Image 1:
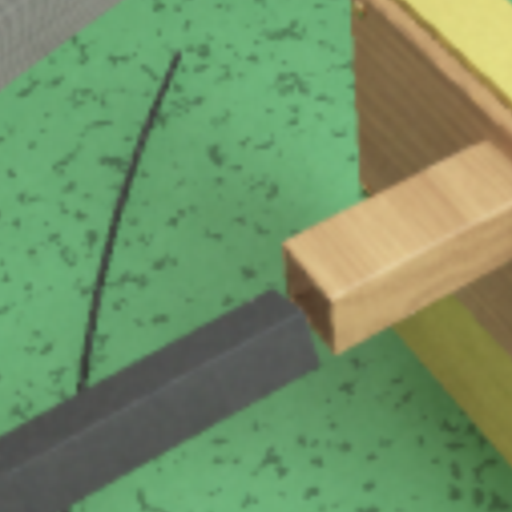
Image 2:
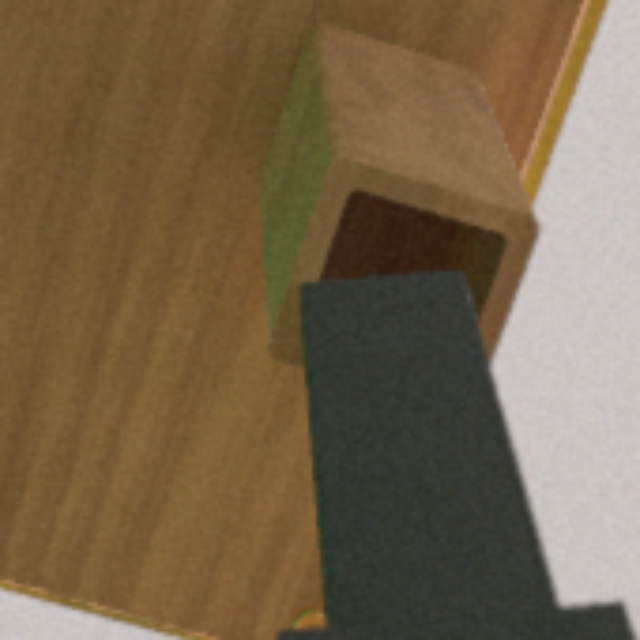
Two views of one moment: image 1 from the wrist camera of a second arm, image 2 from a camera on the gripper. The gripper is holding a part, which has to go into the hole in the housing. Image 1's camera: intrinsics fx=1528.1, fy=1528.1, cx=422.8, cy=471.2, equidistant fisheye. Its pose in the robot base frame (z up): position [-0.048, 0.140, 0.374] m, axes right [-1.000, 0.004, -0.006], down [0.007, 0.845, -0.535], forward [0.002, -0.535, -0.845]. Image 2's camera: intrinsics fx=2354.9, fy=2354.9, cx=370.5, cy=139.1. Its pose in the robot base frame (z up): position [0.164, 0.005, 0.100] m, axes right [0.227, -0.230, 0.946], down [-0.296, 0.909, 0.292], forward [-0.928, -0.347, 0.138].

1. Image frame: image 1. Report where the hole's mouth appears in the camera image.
(308, 299)
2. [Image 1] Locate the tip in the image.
(296, 326)
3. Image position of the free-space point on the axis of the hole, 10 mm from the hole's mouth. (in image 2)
(412, 329)
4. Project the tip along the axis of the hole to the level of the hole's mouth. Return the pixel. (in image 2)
(382, 331)
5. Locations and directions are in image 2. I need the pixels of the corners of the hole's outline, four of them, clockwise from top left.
(350, 187), (510, 236), (455, 387), (297, 340)
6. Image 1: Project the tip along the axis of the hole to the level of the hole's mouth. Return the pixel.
(320, 314)
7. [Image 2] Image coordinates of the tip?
(386, 354)
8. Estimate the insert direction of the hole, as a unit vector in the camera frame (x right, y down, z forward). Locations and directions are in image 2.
[-0.06, -0.27, 0.96]
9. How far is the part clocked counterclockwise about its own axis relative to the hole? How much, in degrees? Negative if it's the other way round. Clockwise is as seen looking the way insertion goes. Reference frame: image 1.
22
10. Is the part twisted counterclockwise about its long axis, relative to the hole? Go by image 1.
Yes
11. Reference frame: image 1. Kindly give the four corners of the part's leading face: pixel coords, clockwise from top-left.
(271, 286), (303, 310), (321, 367), (290, 341)
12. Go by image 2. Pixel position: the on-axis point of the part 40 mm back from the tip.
(424, 569)
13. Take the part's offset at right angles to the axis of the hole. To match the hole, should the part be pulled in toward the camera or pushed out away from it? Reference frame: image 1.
Pushed out
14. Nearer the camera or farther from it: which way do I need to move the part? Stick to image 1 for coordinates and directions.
Farther from it.
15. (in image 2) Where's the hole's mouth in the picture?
(403, 288)
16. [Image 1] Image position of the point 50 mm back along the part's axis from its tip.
(77, 447)
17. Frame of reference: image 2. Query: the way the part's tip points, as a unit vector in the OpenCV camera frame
[-0.06, -0.27, 0.96]
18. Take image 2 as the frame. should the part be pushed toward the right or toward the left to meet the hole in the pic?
toward the right
